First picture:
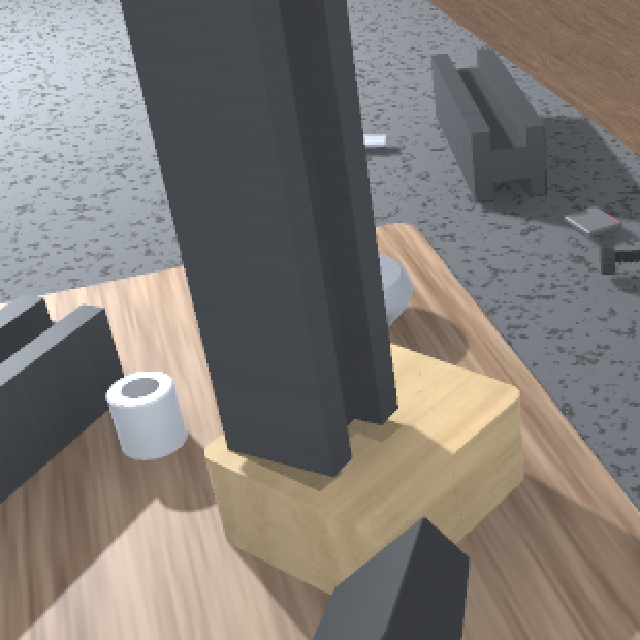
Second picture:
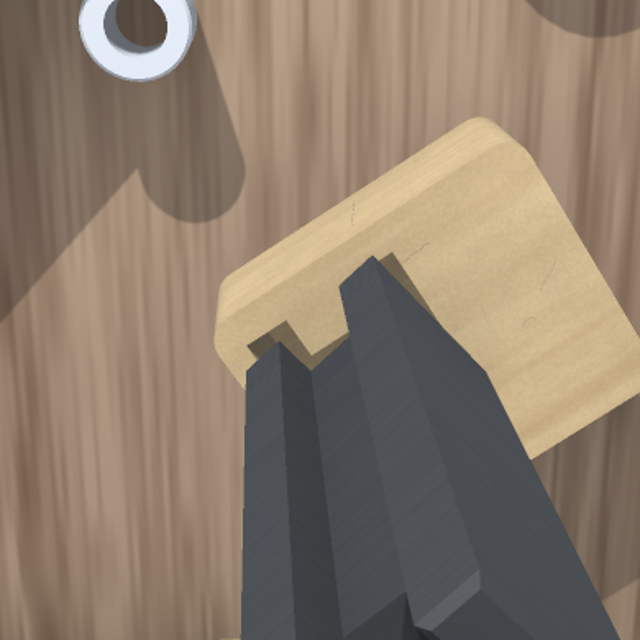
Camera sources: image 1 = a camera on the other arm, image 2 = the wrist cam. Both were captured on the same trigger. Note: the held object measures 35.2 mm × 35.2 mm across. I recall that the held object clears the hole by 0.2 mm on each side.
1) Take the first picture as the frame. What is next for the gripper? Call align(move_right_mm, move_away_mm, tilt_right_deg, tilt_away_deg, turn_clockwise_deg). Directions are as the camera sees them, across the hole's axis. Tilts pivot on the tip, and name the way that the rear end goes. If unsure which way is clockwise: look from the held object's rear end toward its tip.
align(0.0, -0.2, 0, 0, 10)
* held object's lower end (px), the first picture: (315, 431)
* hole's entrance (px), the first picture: (316, 437)
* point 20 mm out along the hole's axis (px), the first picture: (306, 380)
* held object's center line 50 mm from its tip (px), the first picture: (287, 278)
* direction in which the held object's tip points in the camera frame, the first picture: [0.03, 0.83, 0.56]
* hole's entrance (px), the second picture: (366, 366)
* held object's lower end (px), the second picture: (367, 369)
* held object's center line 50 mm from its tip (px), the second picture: (392, 472)
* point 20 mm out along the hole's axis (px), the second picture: (374, 402)
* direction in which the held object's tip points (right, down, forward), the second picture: [-0.12, -0.33, 0.94]
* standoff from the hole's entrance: 2.1 mm
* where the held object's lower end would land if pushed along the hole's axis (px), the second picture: (366, 365)
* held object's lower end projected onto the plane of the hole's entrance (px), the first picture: (316, 437)
